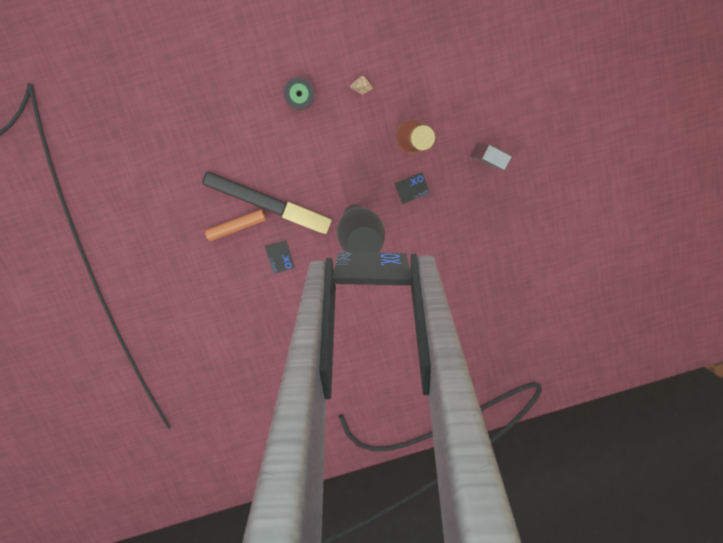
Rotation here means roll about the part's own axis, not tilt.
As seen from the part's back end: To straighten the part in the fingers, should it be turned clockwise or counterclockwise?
Counterclockwise
